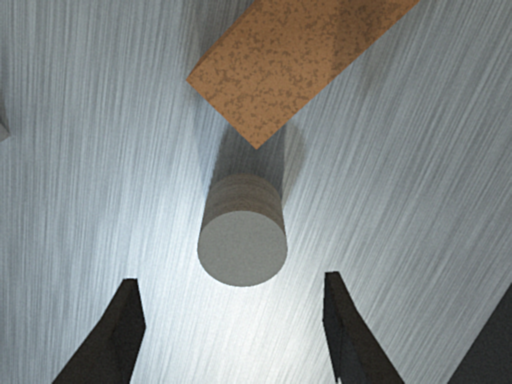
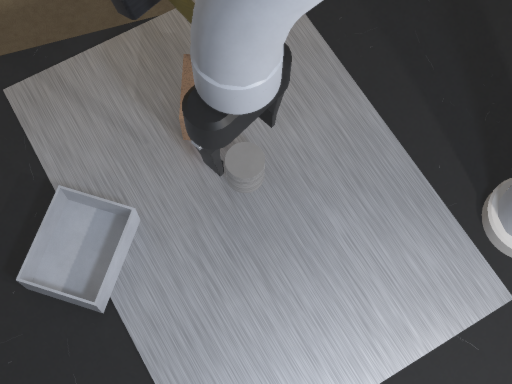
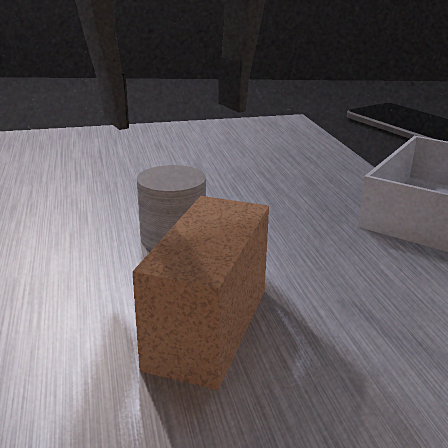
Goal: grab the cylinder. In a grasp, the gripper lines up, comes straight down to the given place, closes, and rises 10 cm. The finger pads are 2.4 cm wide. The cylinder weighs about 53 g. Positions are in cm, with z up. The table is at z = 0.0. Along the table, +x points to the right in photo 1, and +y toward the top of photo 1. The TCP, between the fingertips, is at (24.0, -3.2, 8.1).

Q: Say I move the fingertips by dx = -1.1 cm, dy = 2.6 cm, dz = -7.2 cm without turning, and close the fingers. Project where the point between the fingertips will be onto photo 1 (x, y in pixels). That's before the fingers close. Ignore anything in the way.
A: (214, 164)

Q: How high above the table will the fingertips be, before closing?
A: 0.9 cm

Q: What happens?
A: A finger catches its edge, and pushes it aside.

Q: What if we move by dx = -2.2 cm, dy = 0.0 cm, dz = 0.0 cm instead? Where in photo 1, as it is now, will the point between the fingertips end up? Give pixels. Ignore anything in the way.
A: (172, 300)

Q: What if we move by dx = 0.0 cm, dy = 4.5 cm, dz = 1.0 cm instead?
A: (228, 207)
